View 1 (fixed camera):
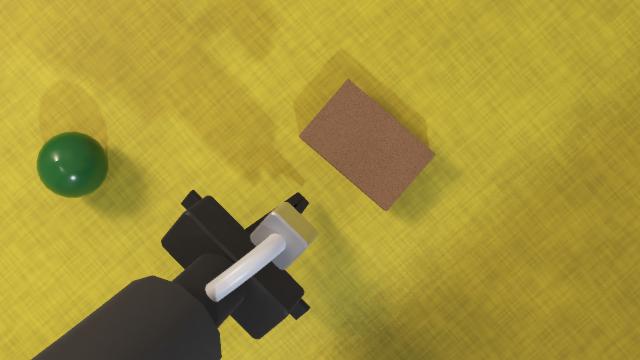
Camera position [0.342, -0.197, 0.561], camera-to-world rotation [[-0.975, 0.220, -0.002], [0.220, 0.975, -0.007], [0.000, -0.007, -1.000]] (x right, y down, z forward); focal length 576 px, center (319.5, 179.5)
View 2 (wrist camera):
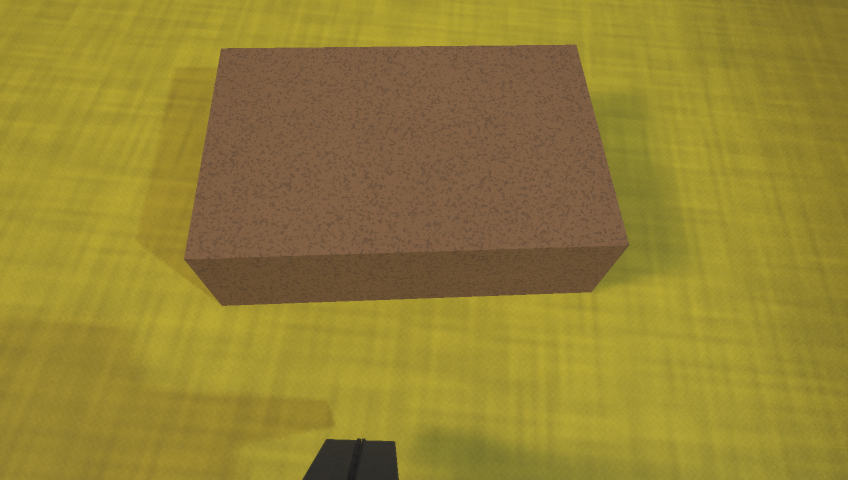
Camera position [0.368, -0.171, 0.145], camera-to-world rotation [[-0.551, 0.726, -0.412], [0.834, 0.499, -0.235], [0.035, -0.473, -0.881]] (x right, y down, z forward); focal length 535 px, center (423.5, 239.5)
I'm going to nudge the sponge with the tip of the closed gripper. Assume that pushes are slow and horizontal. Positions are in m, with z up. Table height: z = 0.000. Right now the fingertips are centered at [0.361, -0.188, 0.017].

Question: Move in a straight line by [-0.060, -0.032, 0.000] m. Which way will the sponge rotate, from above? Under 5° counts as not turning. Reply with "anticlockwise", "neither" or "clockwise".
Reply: neither
